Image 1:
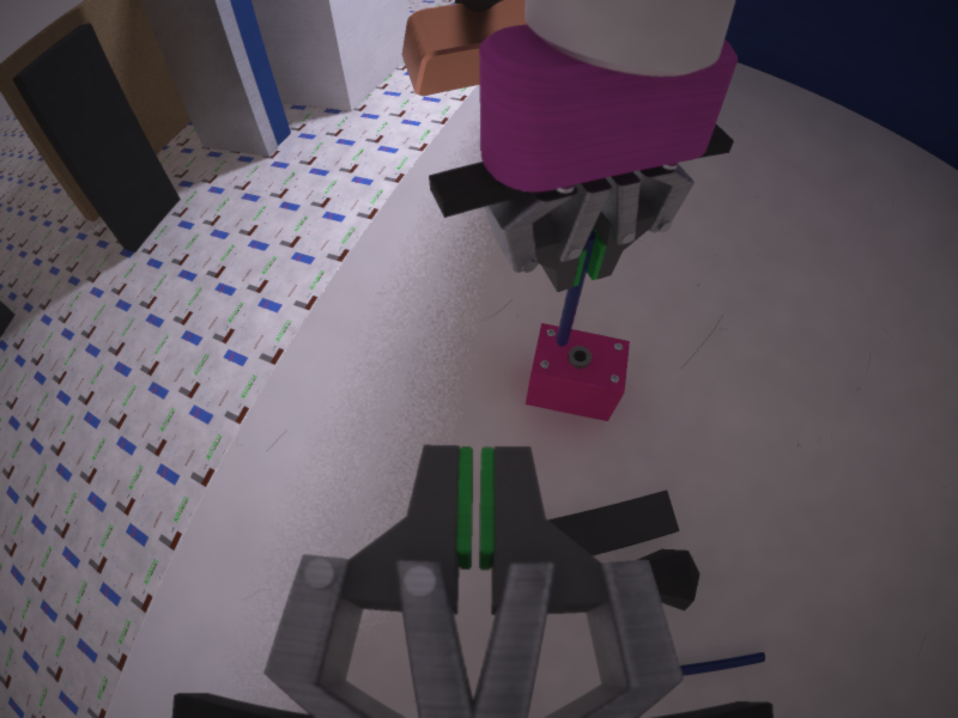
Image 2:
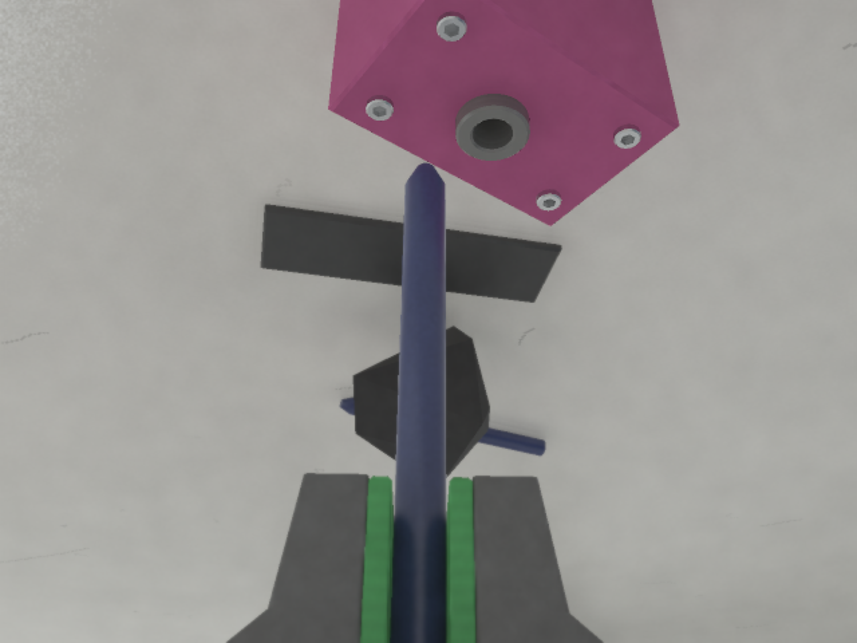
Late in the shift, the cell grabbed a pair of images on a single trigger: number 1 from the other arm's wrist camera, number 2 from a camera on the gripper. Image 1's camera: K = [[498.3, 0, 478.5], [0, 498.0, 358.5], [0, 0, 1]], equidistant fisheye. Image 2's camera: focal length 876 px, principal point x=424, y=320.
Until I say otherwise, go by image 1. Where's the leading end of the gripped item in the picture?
x=561, y=344
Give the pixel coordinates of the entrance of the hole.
x=580, y=355
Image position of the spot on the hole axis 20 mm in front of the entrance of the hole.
x=587, y=332
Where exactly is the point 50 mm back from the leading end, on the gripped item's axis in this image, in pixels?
x=578, y=272
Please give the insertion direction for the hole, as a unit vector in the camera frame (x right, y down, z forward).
[0.01, 0.49, 0.87]
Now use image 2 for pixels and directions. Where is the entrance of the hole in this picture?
x=492, y=136
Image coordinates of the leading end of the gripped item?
x=425, y=169
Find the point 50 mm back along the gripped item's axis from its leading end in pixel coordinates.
x=420, y=521
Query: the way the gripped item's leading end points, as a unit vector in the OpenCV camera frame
[0.01, -0.82, 0.57]
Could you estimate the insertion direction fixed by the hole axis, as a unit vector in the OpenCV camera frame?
[0.01, -0.82, 0.57]
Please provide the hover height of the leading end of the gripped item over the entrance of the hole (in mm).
10.5 mm
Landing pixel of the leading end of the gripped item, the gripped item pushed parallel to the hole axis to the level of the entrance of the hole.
x=426, y=116
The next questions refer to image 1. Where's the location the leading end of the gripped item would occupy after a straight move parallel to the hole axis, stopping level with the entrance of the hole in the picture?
x=558, y=356
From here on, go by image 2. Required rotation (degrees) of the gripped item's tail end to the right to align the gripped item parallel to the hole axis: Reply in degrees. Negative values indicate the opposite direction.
0
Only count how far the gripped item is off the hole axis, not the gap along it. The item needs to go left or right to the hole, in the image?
Right
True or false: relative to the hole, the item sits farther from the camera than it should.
False
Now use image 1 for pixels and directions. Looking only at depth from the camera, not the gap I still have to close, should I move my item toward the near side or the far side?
Toward the far side.
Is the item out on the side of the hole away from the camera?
No
